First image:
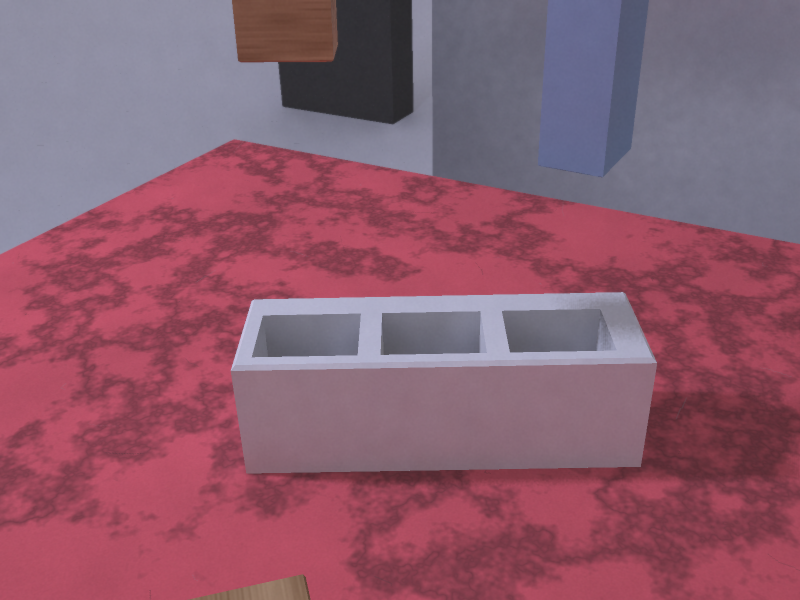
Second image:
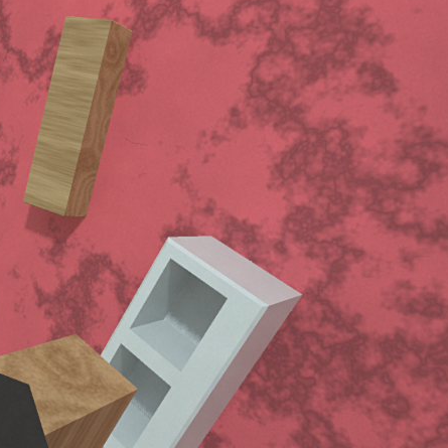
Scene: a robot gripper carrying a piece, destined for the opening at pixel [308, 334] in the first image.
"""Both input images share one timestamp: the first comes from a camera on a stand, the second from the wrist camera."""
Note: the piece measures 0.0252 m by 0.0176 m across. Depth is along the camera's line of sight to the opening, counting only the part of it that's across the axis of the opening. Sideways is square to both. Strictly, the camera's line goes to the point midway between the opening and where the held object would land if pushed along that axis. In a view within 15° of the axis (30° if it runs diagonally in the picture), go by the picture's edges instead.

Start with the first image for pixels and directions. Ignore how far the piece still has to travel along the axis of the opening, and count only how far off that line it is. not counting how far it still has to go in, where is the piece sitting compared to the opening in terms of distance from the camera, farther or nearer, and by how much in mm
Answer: farther, 17 mm
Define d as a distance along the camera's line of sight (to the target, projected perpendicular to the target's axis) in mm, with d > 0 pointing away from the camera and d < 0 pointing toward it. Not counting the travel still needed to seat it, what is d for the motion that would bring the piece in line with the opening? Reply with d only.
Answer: -17
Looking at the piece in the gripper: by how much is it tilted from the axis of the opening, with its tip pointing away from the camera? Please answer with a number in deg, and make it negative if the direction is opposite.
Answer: -1
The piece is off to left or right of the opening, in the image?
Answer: Right
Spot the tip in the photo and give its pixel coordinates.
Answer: [289, 54]
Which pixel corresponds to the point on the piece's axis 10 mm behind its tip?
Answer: [287, 16]
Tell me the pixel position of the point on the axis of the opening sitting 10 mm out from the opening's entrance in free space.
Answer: [305, 306]
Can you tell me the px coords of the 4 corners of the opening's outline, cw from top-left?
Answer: [262, 315], [360, 313], [357, 355], [251, 357]
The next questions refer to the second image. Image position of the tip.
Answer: [81, 404]
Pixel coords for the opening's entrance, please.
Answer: [175, 314]
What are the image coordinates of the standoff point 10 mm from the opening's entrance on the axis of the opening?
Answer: [162, 318]
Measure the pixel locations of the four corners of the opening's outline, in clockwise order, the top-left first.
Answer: [170, 258], [227, 298], [180, 371], [129, 328]
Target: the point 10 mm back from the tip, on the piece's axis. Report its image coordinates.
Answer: [54, 417]
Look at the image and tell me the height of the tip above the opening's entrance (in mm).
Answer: 80
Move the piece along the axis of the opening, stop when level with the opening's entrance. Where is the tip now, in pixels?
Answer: [219, 346]
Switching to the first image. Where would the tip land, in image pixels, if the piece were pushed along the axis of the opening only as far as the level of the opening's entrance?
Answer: [311, 304]
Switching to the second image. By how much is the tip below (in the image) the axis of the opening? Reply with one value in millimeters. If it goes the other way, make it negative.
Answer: +14
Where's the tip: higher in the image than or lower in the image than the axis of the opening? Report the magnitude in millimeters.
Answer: 14 mm lower
